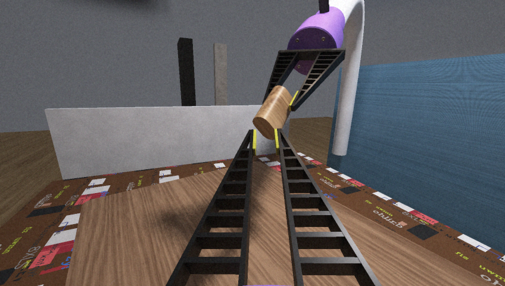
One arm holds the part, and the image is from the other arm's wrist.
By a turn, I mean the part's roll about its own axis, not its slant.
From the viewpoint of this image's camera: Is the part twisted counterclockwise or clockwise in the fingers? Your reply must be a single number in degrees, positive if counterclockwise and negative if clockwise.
28
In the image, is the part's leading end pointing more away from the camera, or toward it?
Toward
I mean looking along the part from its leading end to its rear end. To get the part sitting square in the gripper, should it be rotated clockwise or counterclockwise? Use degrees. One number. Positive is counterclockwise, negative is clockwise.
-28
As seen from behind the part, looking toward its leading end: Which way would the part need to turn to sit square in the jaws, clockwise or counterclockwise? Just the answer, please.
Counterclockwise
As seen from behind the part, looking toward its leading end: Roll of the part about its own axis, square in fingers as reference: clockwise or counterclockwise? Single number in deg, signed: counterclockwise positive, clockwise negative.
-28
